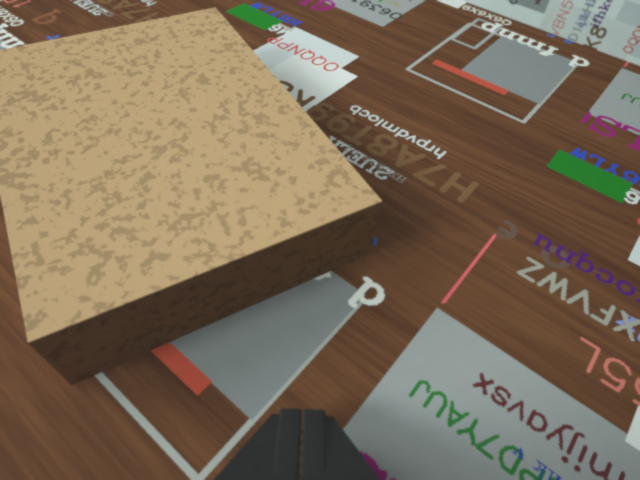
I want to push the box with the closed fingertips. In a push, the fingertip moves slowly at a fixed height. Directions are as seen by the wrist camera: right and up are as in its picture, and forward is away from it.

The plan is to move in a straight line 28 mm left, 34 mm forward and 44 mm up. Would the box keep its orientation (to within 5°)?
Yes.

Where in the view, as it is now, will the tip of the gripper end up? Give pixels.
[223, 251]
